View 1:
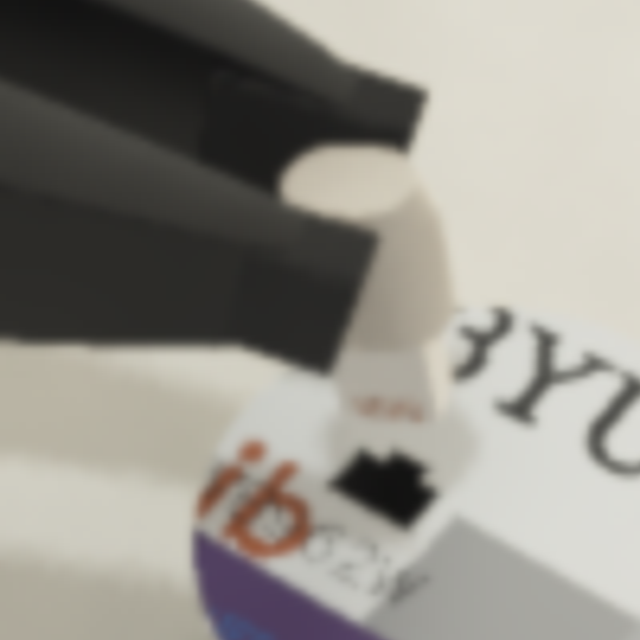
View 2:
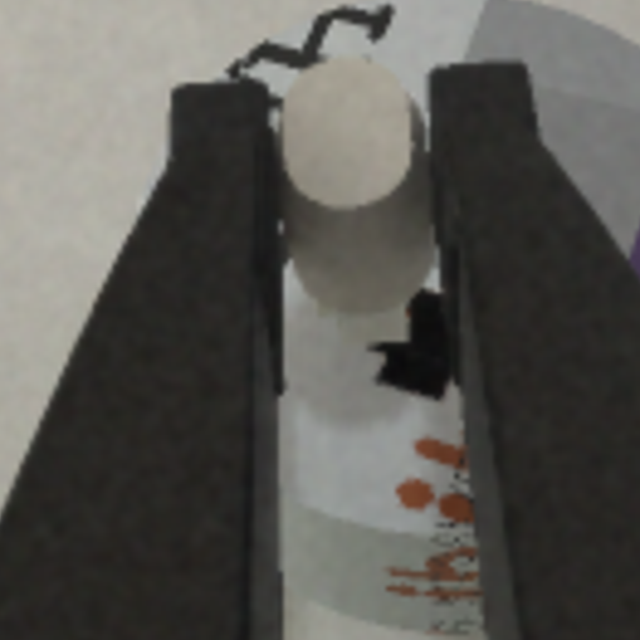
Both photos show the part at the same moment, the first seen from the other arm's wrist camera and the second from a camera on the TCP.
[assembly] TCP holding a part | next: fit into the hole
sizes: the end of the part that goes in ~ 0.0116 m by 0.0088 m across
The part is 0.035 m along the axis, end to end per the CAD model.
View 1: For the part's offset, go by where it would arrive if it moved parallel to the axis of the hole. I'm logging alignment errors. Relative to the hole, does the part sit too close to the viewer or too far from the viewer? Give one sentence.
It sits too far from the viewer.
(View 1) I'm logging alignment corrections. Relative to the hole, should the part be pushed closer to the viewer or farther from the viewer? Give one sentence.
It should be pushed closer to the viewer.
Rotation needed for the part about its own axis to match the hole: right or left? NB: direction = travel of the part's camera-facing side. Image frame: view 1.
left
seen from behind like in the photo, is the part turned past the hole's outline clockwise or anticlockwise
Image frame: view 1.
anticlockwise
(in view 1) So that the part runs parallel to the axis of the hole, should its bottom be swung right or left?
left
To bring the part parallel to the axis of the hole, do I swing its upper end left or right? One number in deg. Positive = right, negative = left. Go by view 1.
5
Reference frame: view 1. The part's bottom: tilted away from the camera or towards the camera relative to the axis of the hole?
towards
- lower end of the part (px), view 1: [397, 400]
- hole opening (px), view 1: [384, 489]
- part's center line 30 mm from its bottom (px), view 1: [356, 213]
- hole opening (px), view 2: [427, 342]
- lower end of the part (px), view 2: [371, 290]
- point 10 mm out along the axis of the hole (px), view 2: [427, 296]
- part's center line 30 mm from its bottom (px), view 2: [350, 155]
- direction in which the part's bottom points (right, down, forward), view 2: [0.16, 0.42, 0.89]
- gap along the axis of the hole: 10.5 mm
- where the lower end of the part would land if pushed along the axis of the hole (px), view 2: [374, 338]
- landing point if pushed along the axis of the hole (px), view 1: [402, 454]
